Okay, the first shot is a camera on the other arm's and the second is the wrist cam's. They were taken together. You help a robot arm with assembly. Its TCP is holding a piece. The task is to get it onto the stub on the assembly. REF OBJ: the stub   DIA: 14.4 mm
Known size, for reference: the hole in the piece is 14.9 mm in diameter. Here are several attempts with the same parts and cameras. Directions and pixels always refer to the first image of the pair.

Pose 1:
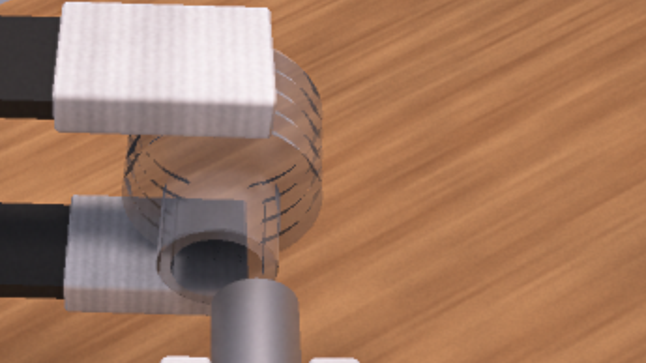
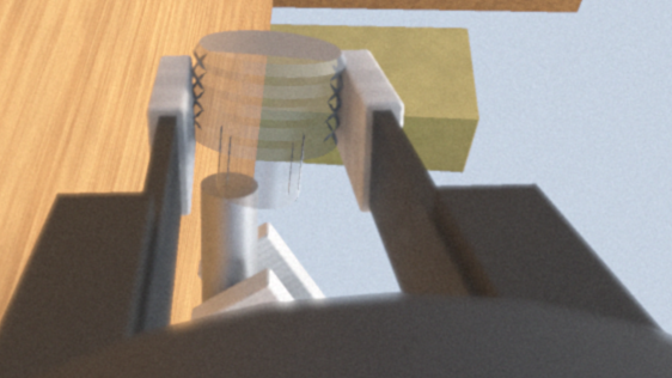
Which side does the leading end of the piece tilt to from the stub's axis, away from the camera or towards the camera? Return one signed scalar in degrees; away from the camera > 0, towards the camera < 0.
+4
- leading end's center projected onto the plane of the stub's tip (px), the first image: (216, 278)
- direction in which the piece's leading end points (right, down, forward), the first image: [-0.08, 0.86, -0.50]

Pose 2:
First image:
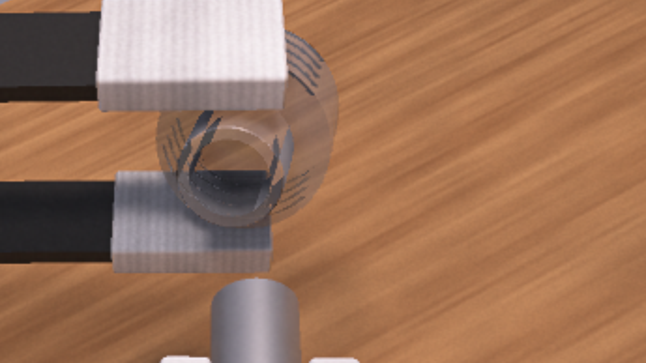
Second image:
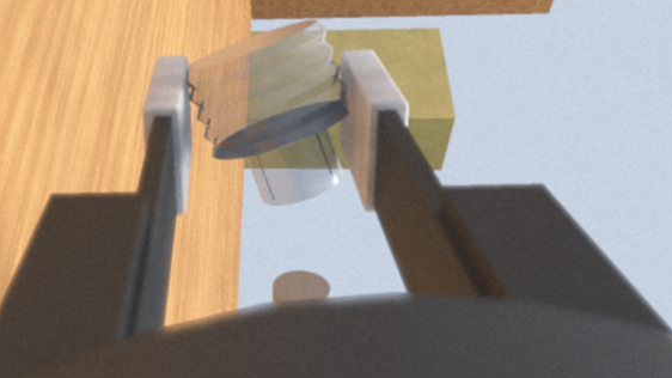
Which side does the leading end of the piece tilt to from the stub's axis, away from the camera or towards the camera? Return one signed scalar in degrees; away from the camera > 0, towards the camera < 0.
-20
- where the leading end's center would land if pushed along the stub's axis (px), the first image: (229, 307)
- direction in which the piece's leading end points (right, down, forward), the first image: [-0.22, 0.58, -0.78]

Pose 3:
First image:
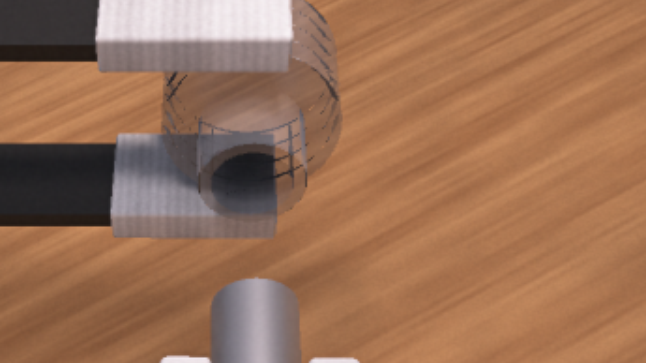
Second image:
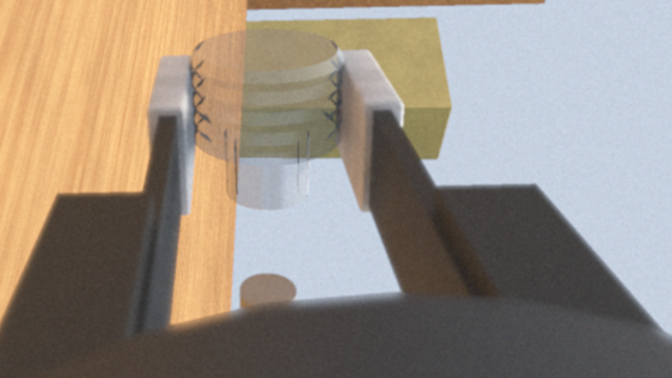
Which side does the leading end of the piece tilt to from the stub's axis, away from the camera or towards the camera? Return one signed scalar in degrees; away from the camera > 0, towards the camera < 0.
0
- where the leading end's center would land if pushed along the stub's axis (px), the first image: (254, 307)
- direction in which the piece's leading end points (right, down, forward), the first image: [-0.04, 0.83, -0.56]
